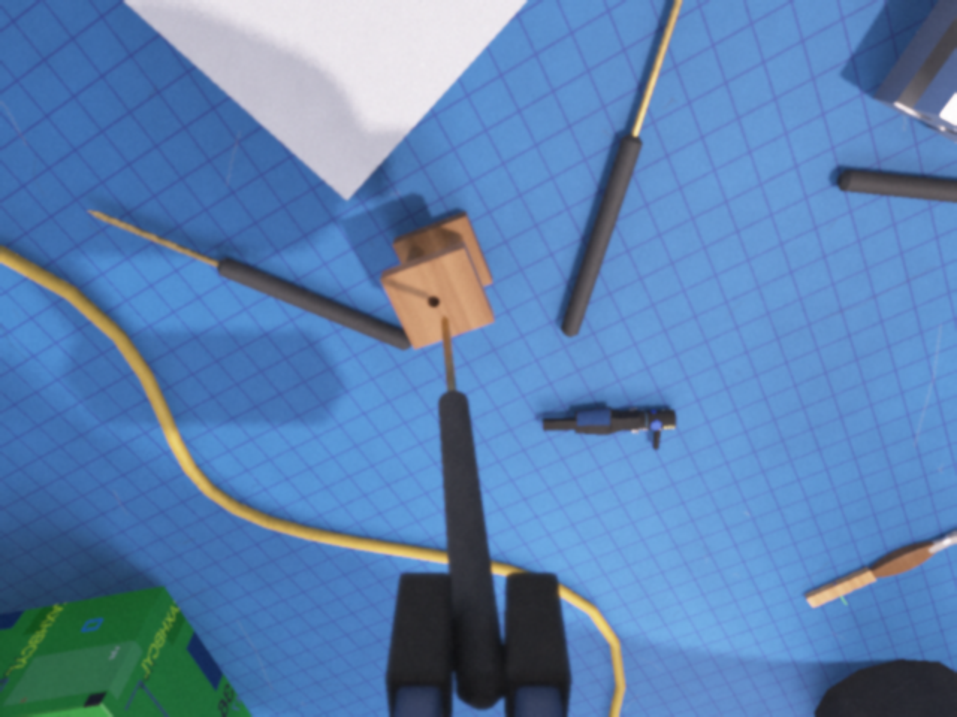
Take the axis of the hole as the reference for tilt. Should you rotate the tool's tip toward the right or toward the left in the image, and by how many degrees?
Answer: Toward the right, 5°

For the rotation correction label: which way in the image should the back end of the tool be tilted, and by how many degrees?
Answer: Left, 5°

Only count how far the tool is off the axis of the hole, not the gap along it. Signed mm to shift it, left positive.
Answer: 3 mm
